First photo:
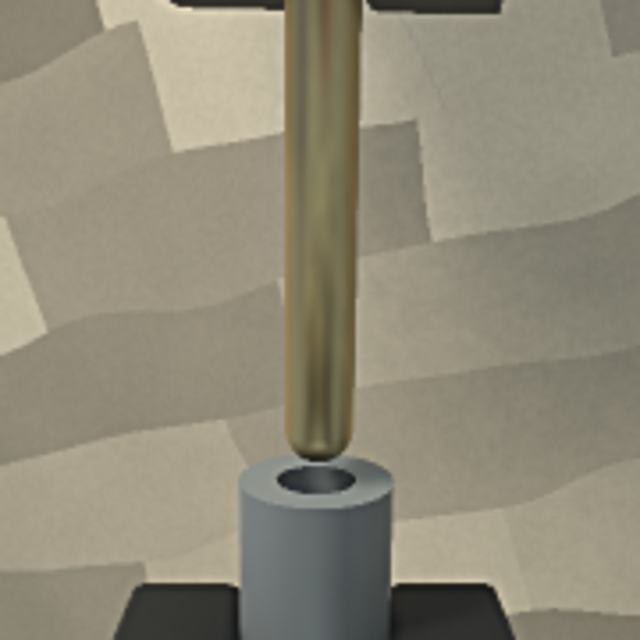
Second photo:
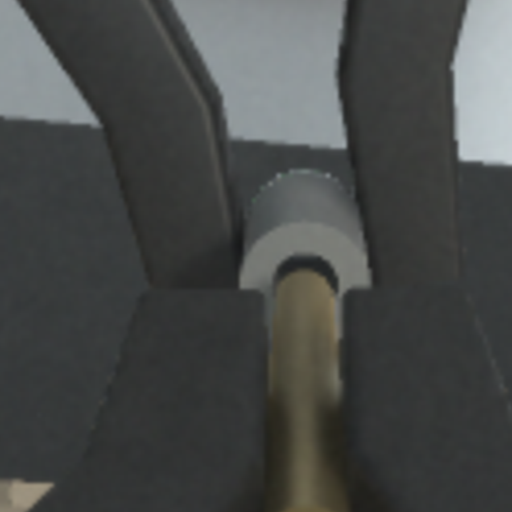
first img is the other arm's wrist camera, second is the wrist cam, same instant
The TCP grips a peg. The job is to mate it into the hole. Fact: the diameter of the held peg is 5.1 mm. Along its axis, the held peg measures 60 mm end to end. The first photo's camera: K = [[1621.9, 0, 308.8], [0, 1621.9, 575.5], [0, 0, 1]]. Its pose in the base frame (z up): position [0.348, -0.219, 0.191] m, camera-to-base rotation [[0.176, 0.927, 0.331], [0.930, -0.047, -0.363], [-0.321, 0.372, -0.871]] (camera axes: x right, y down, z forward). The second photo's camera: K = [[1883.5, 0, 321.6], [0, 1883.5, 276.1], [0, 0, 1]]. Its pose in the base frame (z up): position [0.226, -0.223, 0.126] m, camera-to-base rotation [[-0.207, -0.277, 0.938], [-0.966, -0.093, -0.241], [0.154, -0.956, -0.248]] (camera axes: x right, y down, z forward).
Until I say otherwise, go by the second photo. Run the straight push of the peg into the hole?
Yes. It's lined up and straight, so push it straight in.
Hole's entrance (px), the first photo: (316, 479)
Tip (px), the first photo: (318, 460)
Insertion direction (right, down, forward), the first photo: [-0.01, 0.91, 0.41]
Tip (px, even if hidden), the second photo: (303, 292)
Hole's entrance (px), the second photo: (305, 285)
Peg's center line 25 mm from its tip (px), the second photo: (304, 374)
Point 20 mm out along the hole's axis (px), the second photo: (306, 347)
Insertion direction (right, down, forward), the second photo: [-0.01, -0.23, 0.97]
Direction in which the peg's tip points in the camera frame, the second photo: [-0.01, -0.23, 0.97]
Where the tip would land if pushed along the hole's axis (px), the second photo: (303, 288)
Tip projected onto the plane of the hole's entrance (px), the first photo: (318, 478)
